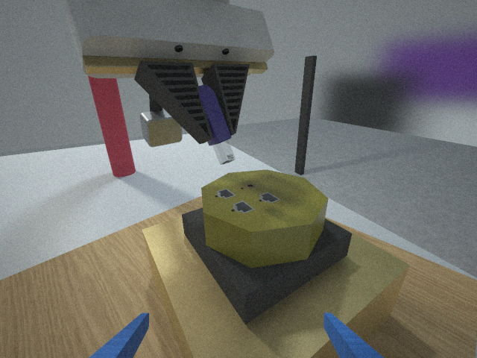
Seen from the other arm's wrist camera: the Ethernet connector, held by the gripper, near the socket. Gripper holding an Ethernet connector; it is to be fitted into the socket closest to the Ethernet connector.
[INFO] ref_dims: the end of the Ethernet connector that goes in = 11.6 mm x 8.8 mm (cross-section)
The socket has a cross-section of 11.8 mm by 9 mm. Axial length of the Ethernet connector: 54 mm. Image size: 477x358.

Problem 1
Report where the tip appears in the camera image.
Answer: (227, 161)
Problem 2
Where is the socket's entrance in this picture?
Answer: (226, 193)
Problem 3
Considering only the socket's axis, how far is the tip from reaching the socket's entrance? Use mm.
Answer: 25.0 mm
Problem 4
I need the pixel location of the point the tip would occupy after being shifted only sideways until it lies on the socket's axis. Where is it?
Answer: (224, 162)
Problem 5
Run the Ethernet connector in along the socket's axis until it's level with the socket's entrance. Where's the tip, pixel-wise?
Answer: (229, 192)
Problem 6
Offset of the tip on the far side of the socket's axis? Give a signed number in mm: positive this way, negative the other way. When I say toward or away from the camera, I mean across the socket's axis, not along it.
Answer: +1.7
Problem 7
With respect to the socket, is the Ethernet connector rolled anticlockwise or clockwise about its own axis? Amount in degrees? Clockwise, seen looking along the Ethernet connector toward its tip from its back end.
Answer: Hard to tell from this view: somewhere between 7° clockwise and 23° anticlockwise. A closer look or another angle would help.
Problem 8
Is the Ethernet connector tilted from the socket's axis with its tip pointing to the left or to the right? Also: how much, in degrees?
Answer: Right, 19°
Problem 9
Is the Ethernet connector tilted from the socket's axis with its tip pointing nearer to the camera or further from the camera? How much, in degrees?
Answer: Nearer, 11°
